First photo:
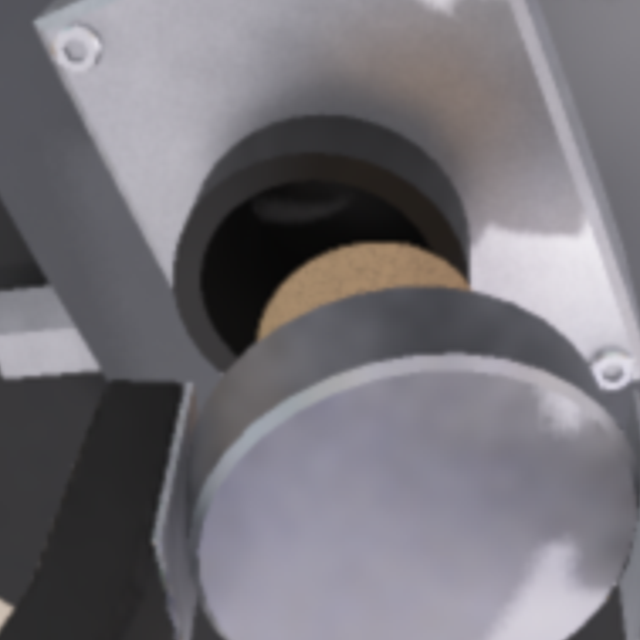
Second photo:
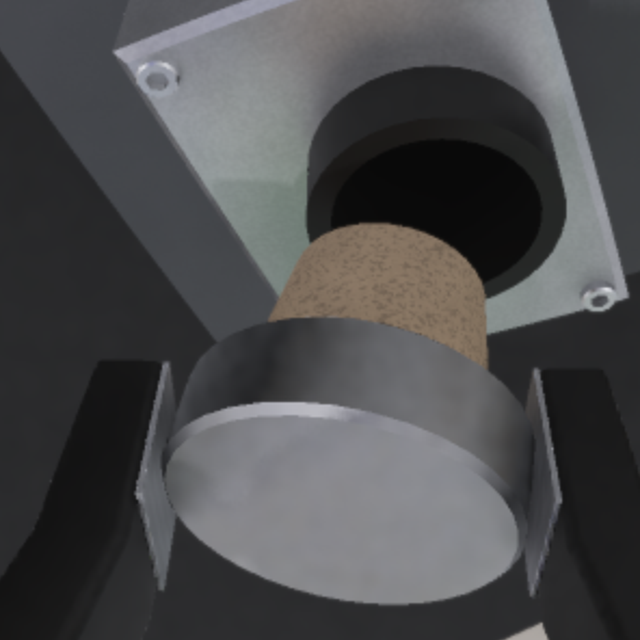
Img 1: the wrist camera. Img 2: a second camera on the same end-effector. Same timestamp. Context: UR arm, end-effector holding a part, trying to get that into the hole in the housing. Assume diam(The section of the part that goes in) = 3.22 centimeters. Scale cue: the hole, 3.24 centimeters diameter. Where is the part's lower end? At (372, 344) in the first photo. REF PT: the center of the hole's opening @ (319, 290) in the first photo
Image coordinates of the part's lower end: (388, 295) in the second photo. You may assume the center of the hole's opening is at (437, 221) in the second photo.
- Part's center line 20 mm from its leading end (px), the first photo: (395, 443)
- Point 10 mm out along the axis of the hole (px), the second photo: (441, 269)
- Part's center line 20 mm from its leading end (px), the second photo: (364, 406)
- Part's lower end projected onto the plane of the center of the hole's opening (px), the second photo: (385, 226)
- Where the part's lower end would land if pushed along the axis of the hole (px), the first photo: (379, 285)

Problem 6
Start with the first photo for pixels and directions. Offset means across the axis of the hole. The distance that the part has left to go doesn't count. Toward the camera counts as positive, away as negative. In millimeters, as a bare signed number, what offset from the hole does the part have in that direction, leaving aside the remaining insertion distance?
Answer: 2

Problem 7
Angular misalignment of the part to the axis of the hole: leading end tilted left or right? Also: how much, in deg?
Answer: 11° left

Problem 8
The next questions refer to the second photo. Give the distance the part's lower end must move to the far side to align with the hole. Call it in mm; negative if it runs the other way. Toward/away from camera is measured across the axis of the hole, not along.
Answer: 0

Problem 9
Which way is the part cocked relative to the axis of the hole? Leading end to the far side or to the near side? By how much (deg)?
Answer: 1° to the far side

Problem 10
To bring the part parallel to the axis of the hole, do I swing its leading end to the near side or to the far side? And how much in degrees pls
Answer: 1° to the near side

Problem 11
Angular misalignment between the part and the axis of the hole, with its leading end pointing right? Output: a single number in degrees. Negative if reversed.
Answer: 11

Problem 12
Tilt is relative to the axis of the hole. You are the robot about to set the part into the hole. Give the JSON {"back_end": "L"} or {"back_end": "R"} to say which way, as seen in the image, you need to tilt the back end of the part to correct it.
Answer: {"back_end": "R"}
